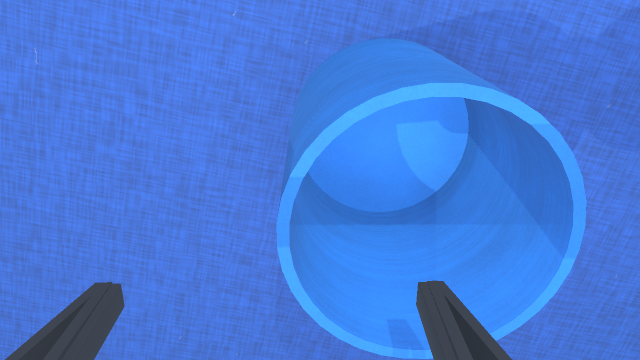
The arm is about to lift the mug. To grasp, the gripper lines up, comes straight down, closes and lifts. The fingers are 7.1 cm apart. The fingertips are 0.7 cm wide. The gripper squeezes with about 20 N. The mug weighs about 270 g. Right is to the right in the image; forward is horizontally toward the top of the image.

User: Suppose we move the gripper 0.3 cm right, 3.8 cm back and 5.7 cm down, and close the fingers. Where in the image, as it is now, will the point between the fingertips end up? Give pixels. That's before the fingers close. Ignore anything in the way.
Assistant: [293, 291]

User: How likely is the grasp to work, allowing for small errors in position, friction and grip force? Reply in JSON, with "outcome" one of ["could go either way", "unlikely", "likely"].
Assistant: {"outcome": "unlikely"}
